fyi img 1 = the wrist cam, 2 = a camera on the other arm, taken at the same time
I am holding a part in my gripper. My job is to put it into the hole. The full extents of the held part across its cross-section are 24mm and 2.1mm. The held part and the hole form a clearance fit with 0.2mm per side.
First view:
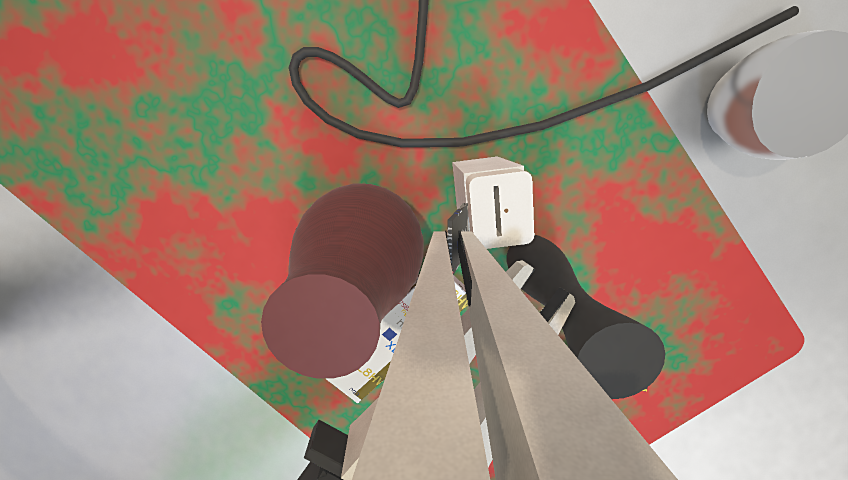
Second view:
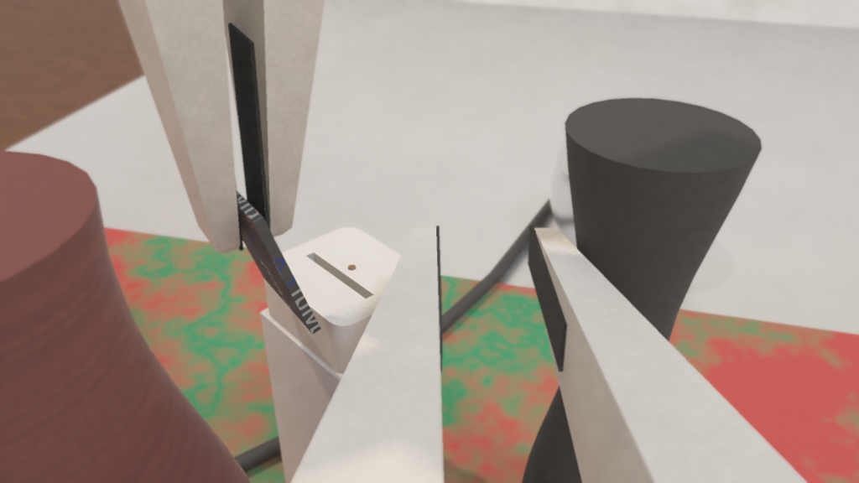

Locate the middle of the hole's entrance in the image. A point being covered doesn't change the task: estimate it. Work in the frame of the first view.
(497, 211)
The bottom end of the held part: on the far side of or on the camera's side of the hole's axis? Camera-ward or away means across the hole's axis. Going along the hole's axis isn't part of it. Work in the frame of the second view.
Camera's side
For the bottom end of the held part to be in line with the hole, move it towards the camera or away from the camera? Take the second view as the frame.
Away
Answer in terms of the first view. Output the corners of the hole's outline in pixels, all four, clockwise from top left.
(493, 186), (498, 185), (501, 235), (496, 236)
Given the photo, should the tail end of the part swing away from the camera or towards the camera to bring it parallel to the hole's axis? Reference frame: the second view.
Away
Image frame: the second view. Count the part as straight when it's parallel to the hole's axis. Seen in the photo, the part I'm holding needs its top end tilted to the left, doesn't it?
No
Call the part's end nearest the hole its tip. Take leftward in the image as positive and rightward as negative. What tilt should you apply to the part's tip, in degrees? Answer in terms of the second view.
15.3°
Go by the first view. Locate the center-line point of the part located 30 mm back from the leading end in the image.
(450, 248)
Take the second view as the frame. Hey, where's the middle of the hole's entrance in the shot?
(338, 274)
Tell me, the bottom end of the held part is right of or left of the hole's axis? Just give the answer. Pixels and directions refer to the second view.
Left
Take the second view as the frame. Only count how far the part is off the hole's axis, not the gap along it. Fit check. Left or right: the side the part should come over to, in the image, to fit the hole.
Right
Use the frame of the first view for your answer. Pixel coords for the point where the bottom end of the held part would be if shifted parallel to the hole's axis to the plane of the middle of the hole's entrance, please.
(464, 226)
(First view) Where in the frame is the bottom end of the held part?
(464, 228)
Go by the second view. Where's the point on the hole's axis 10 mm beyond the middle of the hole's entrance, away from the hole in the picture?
(335, 238)
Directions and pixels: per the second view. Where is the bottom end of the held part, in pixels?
(291, 303)
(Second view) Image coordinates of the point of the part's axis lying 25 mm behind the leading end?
(246, 219)
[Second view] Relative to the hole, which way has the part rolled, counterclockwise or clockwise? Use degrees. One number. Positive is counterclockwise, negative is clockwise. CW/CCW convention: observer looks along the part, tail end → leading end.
-7.1
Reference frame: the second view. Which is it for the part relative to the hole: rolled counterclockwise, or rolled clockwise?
Clockwise
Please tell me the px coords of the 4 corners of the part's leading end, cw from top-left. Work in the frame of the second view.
(264, 279), (272, 274), (321, 329), (313, 335)
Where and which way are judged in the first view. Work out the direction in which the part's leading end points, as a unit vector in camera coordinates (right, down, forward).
[0.29, -0.30, 0.91]
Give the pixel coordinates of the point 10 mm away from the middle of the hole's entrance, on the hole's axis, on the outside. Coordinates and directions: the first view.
(502, 216)
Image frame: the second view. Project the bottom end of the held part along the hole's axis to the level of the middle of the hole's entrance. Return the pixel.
(292, 312)
